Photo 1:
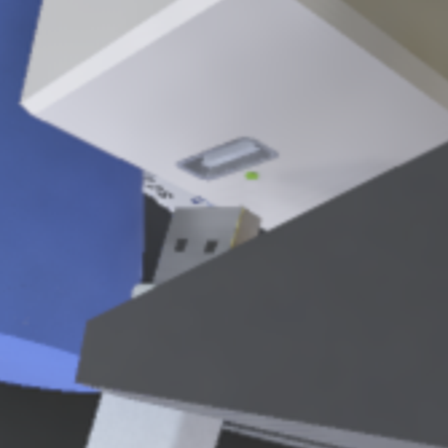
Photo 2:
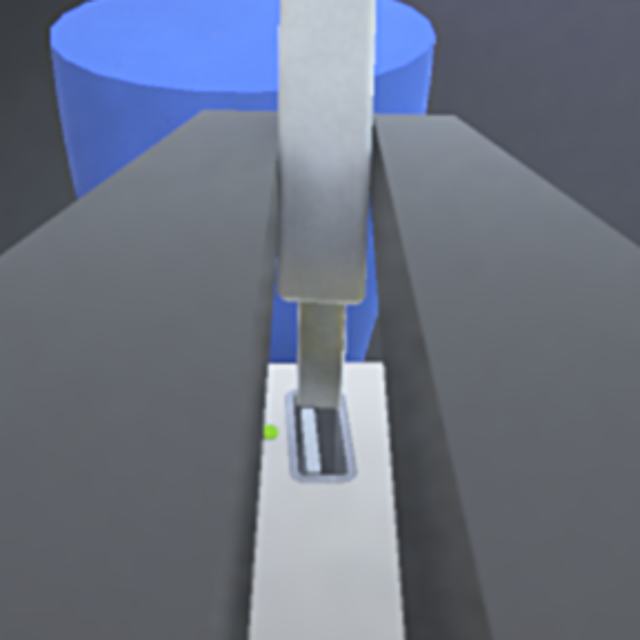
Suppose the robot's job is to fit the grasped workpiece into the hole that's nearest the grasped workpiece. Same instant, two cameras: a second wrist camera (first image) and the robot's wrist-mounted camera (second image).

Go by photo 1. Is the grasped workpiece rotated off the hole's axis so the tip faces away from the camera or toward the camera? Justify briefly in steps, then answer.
If it were straight, the grasped workpiece would be seen about 68° from end-on
It's seen about 74° from end-on
Its tail end leans 74 - 68 = 6° away from the camera, so its tip points toward the camera
=> Toward

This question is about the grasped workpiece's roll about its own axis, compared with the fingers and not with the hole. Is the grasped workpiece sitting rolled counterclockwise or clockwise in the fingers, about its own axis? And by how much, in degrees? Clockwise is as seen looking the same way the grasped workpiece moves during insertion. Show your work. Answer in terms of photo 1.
Across its tip, its midline runs from [184, 211] to [253, 211]
Square in the fingers, that would run from [186, 212] to [252, 210]
So it's rolled about 4° clockwise
=> Clockwise, 4 degrees

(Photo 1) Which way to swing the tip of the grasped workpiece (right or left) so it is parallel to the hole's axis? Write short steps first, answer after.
Tip at [217, 211]
30 mm back along its center line: [155, 422]
If it were straight, that would be at [180, 427]
The difference has a component of 25.6 px left
At about 7.68 px/mm, that's 25.6 / 7.68 = 3.3 mm
Its tail end leans asin(3.3 / 30) = 6° that way, so its tip points right
=> Left

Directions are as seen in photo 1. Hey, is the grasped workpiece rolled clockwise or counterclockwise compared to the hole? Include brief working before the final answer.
Across its tip, its midline runs from [184, 211] to [253, 211]
Matched to the hole, that would run from [188, 213] to [249, 209]
So it's rolled about 8° clockwise
=> Clockwise
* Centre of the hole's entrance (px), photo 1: [225, 160]
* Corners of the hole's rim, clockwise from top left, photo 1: [179, 164], [246, 139], [274, 154], [206, 178]
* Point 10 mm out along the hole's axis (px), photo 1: [213, 227]
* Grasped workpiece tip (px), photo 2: [322, 377]
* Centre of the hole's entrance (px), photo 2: [318, 432]
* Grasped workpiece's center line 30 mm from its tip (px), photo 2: [328, 101]
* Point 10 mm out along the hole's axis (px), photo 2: [321, 358]
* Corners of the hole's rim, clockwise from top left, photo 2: [292, 394], [336, 394], [349, 475], [298, 476]
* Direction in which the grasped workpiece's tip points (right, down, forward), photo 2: [0.00, 0.97, 0.25]
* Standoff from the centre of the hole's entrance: 7.7 mm
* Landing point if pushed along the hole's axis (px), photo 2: [320, 435]
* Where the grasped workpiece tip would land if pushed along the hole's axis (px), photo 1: [226, 159]

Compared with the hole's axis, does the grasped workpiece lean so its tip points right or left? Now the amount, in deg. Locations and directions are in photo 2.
Right, 1 degree
